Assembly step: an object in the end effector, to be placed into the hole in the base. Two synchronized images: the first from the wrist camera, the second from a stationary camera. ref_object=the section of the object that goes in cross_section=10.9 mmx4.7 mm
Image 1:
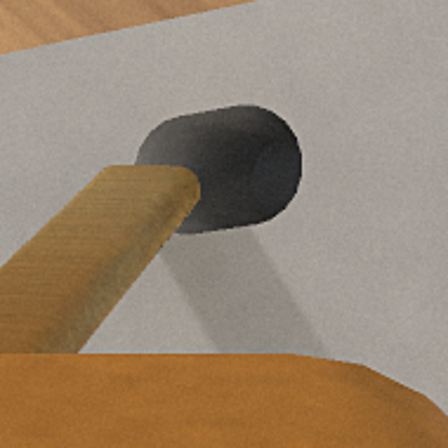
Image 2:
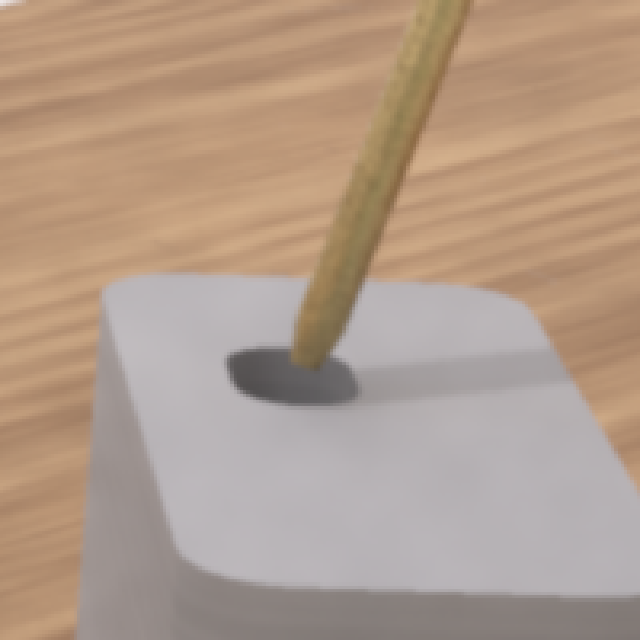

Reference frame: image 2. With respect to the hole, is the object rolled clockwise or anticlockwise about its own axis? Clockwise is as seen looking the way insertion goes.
Clockwise

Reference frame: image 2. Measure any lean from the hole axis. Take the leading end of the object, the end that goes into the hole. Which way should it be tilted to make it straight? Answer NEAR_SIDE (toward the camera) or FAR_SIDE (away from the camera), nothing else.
FAR_SIDE

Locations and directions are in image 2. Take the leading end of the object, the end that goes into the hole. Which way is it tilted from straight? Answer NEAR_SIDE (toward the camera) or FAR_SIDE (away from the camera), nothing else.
NEAR_SIDE

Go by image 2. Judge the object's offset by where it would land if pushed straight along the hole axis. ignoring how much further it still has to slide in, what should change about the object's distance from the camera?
make it farther

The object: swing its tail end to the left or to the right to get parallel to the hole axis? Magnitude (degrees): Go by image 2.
16° left

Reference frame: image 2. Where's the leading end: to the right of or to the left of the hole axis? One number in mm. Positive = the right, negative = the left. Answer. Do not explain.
+1.0

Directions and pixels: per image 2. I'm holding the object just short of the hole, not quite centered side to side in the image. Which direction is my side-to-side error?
Rightward.

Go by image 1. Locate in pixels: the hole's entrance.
(216, 169)

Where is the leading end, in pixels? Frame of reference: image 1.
(156, 178)

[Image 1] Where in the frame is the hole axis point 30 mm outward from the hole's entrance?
(93, 156)

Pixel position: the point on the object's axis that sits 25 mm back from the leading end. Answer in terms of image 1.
(95, 244)

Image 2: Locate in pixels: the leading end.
(304, 363)

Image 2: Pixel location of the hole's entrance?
(292, 376)

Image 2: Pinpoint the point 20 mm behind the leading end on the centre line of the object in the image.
(382, 162)

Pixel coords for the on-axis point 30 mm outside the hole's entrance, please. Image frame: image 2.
(322, 68)

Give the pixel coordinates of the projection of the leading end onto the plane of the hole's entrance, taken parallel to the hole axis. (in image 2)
(301, 394)

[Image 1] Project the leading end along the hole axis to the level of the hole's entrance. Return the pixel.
(168, 179)

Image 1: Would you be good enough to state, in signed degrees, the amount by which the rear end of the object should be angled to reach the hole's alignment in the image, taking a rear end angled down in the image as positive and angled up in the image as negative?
-15°

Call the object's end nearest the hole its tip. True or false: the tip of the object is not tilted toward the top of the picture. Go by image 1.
False

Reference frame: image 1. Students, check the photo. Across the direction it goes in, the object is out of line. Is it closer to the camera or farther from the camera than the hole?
Farther

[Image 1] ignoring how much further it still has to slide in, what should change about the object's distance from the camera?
make it closer
